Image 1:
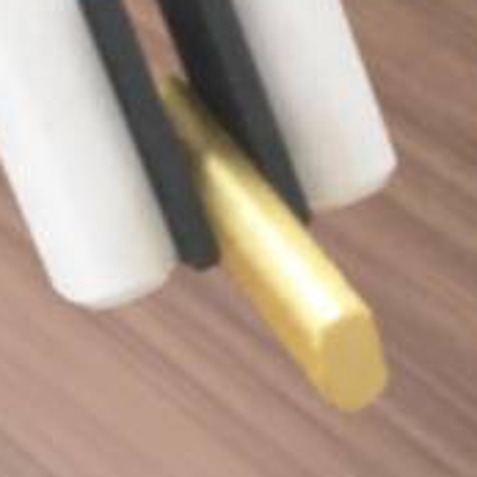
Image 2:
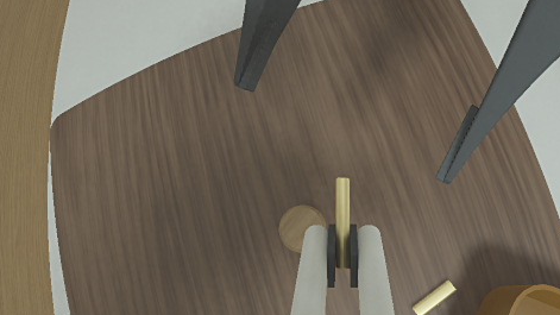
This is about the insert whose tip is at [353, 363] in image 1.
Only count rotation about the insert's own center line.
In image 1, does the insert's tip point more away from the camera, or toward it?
Toward
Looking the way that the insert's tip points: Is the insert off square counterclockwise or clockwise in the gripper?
Clockwise
